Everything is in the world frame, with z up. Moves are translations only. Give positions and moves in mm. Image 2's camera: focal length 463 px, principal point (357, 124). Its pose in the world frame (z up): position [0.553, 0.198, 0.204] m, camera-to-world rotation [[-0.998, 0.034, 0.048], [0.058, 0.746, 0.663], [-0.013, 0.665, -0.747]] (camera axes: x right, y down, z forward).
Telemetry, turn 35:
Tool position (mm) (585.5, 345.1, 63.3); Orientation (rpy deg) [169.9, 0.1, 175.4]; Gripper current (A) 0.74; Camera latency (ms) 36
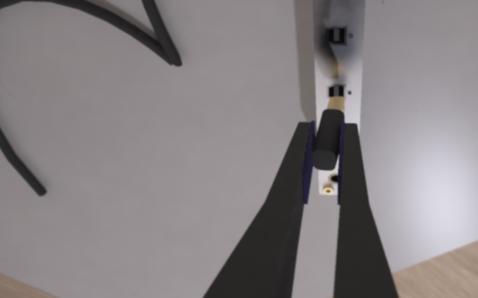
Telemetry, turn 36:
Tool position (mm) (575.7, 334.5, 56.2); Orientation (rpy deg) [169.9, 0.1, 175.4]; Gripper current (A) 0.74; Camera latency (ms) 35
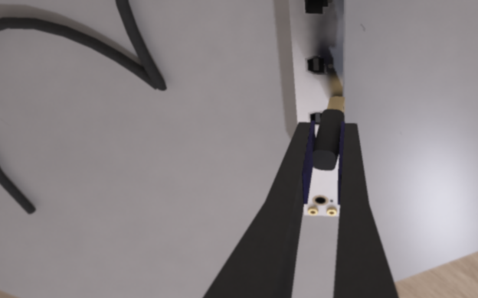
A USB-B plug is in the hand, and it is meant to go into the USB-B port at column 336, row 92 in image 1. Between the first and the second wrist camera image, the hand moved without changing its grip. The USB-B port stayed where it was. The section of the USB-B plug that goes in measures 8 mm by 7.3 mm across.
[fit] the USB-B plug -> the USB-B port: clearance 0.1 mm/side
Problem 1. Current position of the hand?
(575.7, 334.5, 56.2)

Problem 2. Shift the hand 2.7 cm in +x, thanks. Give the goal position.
(602.7, 334.5, 56.2)

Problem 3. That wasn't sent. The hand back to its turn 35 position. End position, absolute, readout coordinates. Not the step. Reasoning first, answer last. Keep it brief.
Now at (575.7, 334.5, 56.2)
Move by (9.8, 10.6, 7.1)
x: 575.7 + 9.8 = 585.5
y: 334.5 + 10.6 = 345.1
z: 56.2 + 7.1 = 63.3
=> (585.5, 345.1, 63.3)
